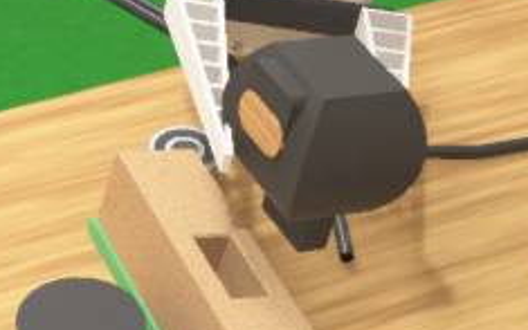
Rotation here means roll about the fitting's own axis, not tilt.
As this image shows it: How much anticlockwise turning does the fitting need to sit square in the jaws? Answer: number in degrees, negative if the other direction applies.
-25
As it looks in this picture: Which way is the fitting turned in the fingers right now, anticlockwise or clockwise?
Anticlockwise
